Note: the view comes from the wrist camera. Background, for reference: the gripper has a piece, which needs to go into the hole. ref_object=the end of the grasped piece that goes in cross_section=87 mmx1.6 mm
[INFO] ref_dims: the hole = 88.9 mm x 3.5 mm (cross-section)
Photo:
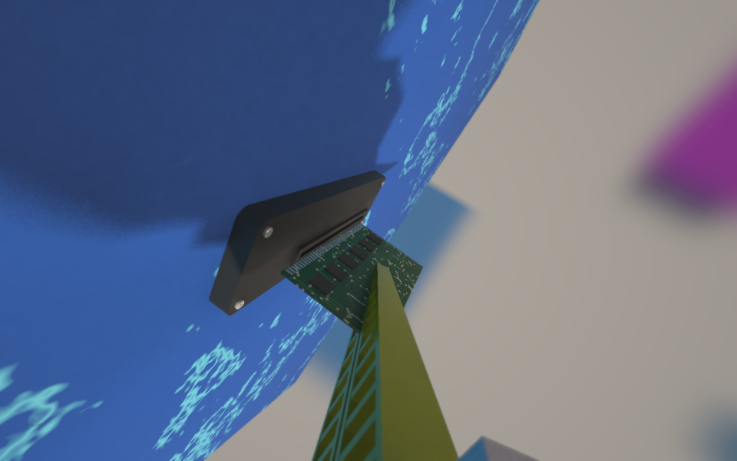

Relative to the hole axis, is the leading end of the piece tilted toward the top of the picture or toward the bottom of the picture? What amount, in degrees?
up, 3°
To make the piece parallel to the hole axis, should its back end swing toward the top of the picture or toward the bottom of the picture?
up
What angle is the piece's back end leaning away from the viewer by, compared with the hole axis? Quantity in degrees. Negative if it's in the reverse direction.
1
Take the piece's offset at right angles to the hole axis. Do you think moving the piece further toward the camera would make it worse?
Yes
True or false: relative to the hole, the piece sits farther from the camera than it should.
False
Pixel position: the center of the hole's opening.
[338, 231]
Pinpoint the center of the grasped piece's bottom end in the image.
[330, 241]
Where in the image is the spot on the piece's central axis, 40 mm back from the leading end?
[394, 288]
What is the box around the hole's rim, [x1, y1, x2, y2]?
[299, 214, 364, 258]
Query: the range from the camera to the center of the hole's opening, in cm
19.4 cm
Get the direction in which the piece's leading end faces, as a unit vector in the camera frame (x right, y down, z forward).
[-0.81, -0.57, 0.14]
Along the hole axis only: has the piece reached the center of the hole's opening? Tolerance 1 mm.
no
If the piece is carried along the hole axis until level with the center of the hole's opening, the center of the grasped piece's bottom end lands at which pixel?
[320, 235]
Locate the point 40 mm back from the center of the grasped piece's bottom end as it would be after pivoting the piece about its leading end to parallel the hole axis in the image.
[396, 285]
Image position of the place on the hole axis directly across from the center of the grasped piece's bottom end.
[347, 237]
